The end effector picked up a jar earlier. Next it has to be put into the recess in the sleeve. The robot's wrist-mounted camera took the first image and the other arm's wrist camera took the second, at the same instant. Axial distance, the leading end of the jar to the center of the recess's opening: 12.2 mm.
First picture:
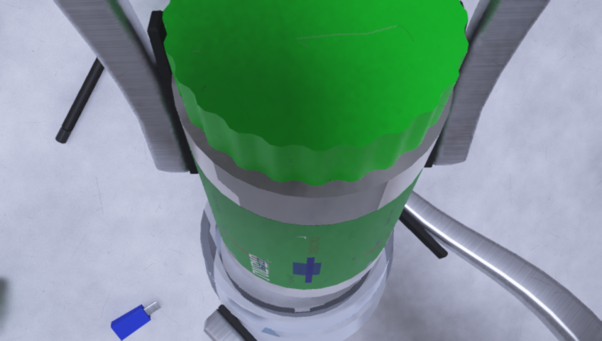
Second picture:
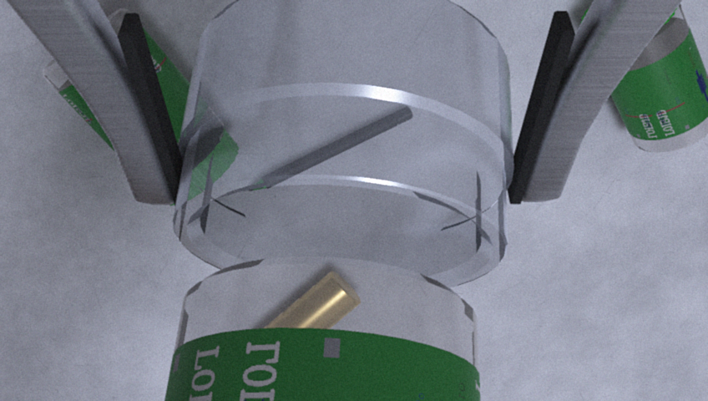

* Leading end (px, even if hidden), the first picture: (304, 214)
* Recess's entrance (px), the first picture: (296, 224)
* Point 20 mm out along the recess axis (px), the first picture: (294, 196)
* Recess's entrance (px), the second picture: (339, 249)
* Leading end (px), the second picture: (331, 309)
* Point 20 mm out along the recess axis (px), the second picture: (331, 358)
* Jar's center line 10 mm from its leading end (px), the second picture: (327, 366)
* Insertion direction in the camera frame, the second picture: [0.06, -0.91, 0.41]
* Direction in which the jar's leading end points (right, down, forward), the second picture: [0.05, -0.88, 0.47]
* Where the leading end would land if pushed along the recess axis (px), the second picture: (336, 243)
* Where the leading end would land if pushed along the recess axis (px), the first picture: (305, 229)

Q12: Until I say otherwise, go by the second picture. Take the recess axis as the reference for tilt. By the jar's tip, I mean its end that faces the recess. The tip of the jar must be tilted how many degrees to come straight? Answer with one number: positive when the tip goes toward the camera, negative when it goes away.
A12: +4°

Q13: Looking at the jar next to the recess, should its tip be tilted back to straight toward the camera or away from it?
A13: Its tip should be tilted back toward the camera.

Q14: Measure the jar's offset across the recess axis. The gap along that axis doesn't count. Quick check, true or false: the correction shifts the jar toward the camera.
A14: False

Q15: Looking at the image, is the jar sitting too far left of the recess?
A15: Yes

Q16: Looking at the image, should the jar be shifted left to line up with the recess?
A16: No

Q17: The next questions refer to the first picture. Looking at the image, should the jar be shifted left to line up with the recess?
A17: Yes
